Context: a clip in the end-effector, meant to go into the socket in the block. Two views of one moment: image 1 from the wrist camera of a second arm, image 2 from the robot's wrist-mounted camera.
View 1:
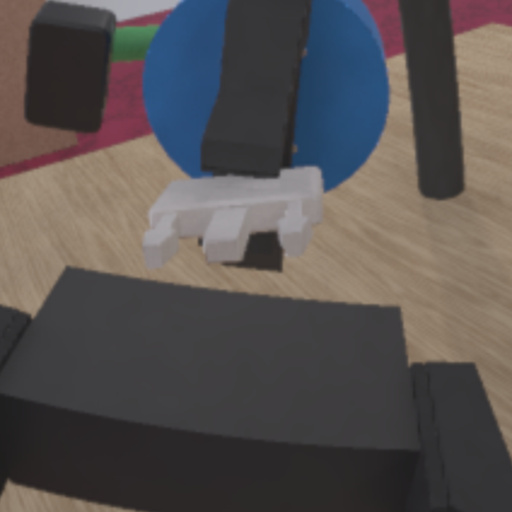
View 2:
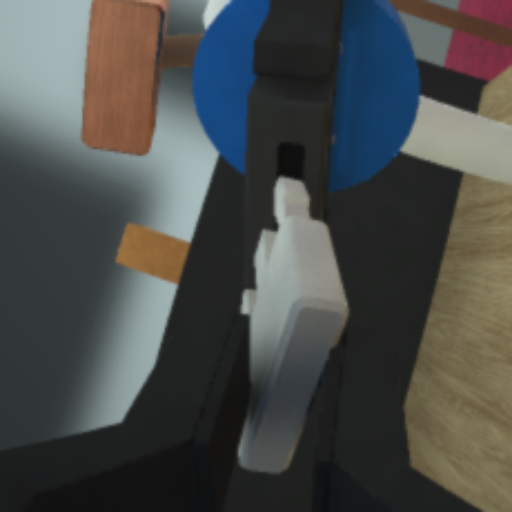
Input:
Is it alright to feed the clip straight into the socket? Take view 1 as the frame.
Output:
No. Tilt the clip's back end 10° toward the viewer, pivoting on its leading end. Turn it 13° anticlockwise, as seen from its back end. Move the clip 6.3 mm to the right. Then guide it straight in.
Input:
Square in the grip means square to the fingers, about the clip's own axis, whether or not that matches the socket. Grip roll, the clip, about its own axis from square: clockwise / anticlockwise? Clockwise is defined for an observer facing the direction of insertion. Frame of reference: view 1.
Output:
clockwise
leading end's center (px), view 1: [221, 251]
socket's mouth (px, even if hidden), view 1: [237, 340]
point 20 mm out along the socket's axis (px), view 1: [250, 275]
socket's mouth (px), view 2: [288, 210]
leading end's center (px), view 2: [271, 244]
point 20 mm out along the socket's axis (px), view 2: [279, 256]
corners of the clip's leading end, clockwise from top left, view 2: [278, 176], [304, 182], [264, 305], [241, 300]
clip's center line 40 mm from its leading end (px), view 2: [287, 384]
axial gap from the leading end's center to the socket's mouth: 25.3 mm
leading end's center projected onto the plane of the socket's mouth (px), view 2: [283, 187]
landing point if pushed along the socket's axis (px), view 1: [200, 329]
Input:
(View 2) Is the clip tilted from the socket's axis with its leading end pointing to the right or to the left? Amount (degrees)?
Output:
left, 10°
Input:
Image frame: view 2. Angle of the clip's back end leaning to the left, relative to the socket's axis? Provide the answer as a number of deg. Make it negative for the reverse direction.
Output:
-10
